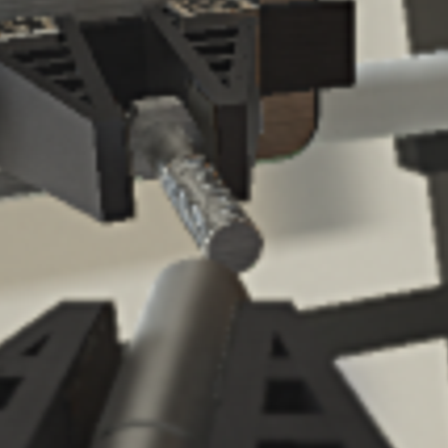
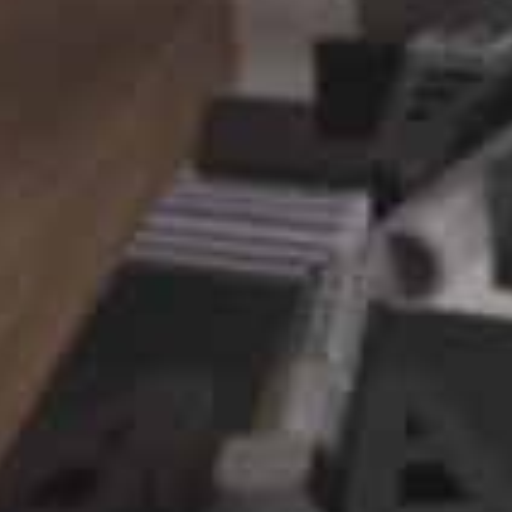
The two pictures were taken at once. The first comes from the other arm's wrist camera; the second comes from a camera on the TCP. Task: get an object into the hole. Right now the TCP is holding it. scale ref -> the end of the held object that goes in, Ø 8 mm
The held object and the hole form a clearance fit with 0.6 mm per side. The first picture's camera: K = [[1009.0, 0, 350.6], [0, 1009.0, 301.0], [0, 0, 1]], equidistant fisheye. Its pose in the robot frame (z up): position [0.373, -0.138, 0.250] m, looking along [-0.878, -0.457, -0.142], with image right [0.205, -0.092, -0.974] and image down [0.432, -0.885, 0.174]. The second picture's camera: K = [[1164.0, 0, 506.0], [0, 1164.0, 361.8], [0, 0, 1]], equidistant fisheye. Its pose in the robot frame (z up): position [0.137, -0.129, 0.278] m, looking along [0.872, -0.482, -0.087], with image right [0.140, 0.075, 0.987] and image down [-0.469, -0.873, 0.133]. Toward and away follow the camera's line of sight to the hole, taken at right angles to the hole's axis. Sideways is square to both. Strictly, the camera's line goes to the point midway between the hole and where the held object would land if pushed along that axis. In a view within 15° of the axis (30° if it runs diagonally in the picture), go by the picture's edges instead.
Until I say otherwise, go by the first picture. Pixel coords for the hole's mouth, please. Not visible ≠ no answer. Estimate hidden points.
(199, 305)

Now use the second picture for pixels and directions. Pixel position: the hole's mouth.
(402, 265)

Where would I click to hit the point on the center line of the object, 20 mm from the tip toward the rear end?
(316, 361)

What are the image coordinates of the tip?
(337, 285)

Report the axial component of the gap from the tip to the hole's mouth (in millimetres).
11.9

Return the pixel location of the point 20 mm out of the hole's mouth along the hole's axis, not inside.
(328, 330)

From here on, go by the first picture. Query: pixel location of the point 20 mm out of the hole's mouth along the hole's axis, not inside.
(219, 236)

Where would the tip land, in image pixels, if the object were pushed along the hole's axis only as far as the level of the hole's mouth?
(224, 291)

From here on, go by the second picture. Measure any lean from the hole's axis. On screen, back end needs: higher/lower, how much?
Higher, 13.8°

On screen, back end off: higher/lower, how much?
Lower, 13.8°

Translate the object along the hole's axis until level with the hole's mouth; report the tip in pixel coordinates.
(380, 249)

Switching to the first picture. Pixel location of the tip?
(234, 249)

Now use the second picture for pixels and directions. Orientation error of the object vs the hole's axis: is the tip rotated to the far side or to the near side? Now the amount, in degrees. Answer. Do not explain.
16.2 degrees to the far side

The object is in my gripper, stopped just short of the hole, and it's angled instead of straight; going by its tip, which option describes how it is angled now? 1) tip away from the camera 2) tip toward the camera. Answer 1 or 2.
1

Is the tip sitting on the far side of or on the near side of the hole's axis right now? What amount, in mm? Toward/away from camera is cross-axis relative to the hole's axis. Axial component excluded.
1.0 mm to the far side

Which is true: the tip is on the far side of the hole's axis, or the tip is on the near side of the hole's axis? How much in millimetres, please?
1.0 mm to the far side

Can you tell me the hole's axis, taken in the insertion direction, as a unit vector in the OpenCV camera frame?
[0.34, -0.43, 0.84]

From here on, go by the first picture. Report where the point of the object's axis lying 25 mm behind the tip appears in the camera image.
(190, 183)
